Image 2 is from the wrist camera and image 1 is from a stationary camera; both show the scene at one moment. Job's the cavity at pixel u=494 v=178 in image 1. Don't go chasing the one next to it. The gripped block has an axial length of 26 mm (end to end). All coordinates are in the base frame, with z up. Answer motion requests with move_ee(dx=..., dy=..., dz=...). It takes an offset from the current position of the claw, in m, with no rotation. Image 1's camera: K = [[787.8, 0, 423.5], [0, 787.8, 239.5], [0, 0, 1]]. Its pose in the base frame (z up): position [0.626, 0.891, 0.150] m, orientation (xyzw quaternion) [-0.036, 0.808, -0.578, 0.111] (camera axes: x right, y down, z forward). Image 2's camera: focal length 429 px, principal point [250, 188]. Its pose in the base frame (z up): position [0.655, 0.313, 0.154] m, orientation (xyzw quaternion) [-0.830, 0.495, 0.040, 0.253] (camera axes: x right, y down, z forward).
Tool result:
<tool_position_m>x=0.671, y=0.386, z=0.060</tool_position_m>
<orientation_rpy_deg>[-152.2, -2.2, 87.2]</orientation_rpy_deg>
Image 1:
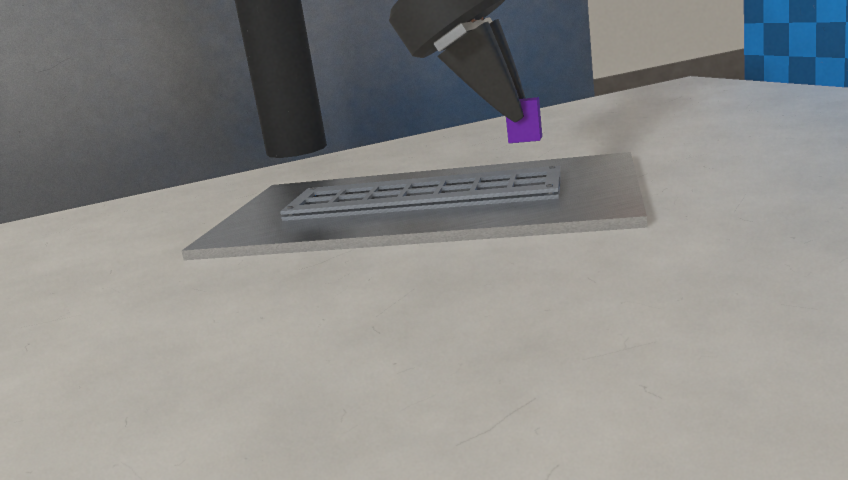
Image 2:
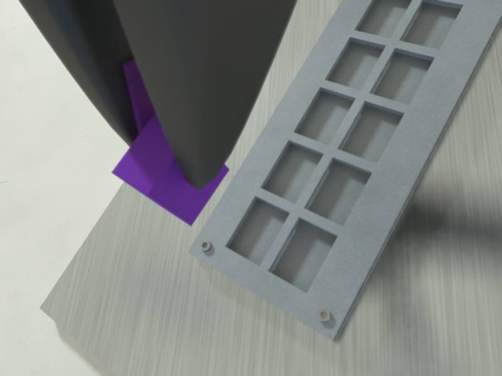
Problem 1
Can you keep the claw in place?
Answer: move_ee(dx=0.000, dy=0.000, dz=0.000)
